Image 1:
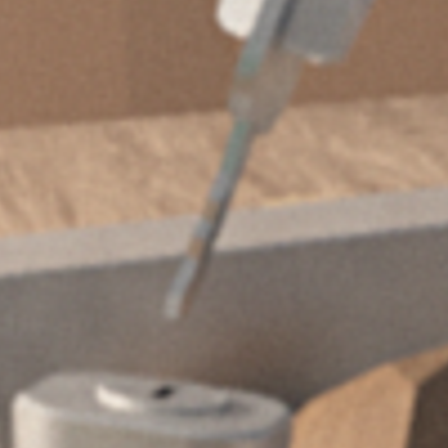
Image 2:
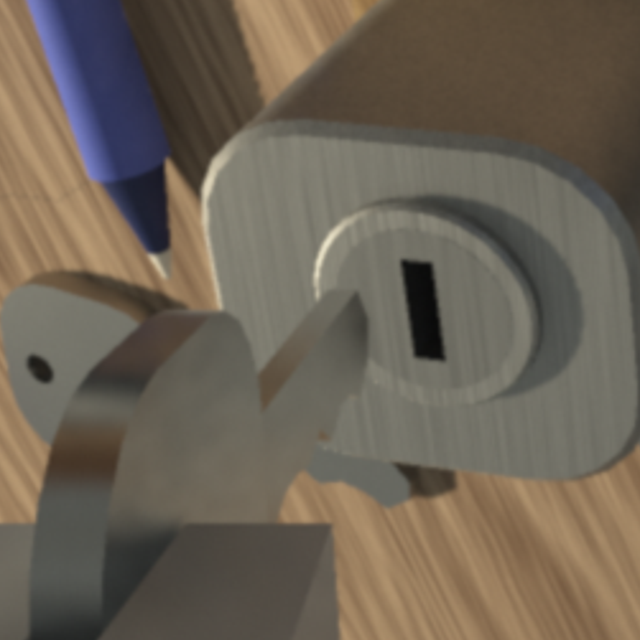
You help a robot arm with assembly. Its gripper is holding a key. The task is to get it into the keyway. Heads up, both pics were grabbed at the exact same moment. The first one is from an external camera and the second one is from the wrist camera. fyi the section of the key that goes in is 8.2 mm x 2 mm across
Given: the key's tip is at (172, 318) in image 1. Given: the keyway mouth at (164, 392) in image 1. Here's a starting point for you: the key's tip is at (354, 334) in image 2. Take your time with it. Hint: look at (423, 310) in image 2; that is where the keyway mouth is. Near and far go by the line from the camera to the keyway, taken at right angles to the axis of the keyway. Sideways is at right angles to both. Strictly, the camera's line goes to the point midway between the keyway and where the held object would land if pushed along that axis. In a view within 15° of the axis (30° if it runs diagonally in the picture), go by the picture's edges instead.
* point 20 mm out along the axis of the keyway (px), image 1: (170, 252)
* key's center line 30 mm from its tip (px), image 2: (236, 498)
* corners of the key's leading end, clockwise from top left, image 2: (339, 317), (367, 317), (369, 351), (340, 351)
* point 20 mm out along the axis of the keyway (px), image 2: (301, 474)
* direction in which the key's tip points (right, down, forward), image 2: [0.00, -0.17, 0.99]
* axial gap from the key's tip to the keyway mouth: 9.8 mm
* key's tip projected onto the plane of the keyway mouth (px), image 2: (411, 261)
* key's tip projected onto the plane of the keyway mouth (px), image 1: (169, 386)
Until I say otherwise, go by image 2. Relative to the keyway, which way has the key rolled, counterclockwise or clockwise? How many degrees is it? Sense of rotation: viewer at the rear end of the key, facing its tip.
0 degrees
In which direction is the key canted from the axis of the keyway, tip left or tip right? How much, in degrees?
left, 1 degree
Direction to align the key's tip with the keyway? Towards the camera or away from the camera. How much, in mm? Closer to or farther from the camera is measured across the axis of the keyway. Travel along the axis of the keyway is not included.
away, 3.2 mm
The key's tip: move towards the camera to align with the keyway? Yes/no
no
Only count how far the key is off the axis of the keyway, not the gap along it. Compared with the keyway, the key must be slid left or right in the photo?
Right
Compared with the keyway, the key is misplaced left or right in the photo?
Left
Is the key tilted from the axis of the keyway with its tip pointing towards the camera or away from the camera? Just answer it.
away
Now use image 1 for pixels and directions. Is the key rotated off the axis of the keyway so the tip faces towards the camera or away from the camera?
towards
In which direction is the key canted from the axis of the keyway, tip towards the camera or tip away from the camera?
towards
